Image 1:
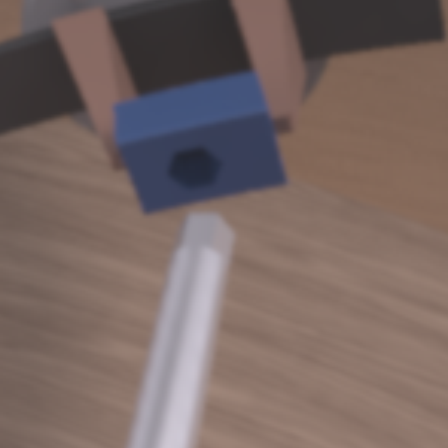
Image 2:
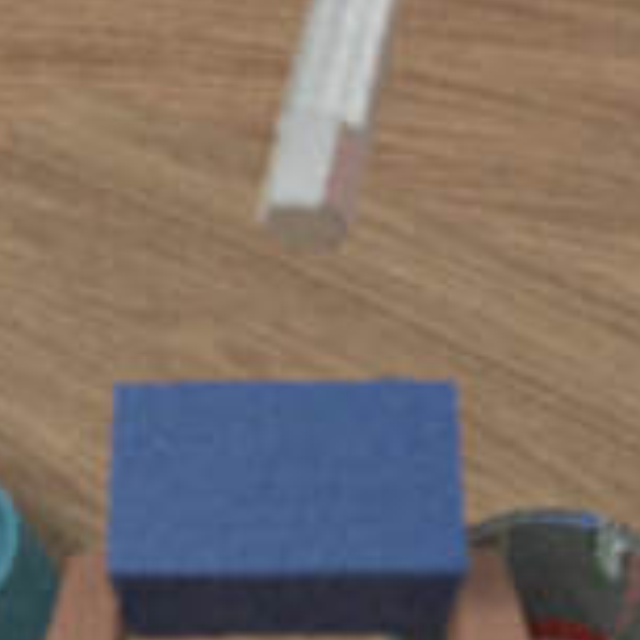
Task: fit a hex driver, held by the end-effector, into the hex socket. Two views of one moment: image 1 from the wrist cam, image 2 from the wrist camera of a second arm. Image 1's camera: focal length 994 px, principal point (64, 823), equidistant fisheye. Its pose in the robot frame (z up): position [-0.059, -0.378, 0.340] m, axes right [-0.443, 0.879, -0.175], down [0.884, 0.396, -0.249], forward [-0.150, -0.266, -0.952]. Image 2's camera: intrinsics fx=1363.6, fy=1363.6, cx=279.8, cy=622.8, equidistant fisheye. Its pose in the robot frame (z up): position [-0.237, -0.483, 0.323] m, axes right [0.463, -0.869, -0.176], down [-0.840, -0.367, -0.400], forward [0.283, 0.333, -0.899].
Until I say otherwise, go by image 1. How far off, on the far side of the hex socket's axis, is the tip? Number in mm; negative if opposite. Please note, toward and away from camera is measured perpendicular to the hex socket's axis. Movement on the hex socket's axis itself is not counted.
0.2
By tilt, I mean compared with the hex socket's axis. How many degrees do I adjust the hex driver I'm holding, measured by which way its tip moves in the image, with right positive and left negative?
-12°
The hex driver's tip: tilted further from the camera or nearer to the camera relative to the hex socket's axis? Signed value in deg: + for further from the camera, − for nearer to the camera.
-2
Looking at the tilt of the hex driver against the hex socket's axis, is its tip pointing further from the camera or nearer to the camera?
nearer
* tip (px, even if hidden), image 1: (205, 230)
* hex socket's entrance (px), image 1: (194, 168)
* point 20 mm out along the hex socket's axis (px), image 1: (204, 229)
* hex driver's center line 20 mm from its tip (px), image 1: (189, 309)
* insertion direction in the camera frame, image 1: [0.01, -0.93, 0.36]
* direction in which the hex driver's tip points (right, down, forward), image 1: [0.20, -0.94, 0.28]
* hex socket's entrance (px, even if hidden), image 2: (308, 427)
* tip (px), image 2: (302, 227)
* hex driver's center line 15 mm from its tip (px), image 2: (332, 103)
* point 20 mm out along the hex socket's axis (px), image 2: (304, 228)
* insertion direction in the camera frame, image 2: [0.01, 0.95, -0.30]
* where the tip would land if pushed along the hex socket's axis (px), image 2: (305, 428)
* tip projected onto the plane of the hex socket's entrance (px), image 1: (195, 169)
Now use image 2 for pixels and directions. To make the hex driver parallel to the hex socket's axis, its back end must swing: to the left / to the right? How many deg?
left, 12°
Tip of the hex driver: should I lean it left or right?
Right.
